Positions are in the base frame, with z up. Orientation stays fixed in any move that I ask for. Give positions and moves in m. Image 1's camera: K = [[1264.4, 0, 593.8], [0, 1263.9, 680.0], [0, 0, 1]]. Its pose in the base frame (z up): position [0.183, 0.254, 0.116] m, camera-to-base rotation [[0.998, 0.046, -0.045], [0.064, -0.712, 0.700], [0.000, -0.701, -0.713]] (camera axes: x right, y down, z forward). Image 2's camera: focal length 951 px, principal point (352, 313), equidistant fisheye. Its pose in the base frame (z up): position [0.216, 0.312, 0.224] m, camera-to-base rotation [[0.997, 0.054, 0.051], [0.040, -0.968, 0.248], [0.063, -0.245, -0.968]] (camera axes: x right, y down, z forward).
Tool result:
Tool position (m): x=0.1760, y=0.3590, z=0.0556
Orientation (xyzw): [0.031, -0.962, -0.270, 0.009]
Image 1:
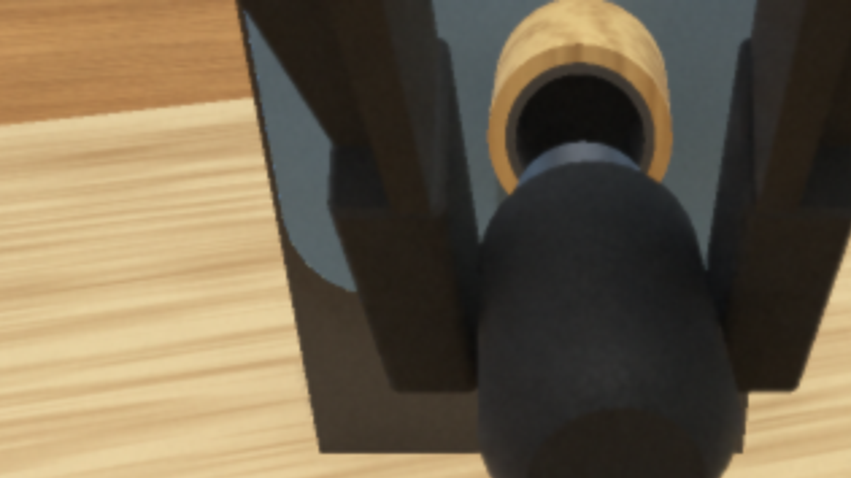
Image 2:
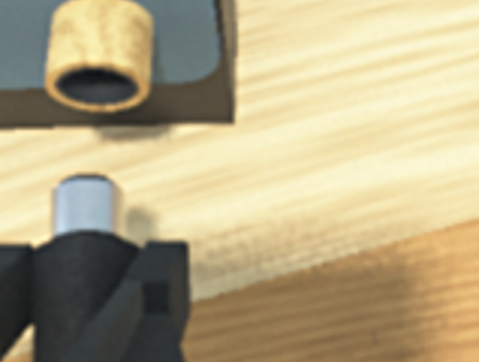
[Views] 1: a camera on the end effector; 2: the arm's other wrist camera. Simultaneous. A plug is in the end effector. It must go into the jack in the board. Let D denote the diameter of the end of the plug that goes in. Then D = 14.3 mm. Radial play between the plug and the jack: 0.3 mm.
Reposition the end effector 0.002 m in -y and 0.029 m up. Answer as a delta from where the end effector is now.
x=0.0000, y=-0.0020, z=0.0290
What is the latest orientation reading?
[0.031, -0.962, -0.270, 0.009]
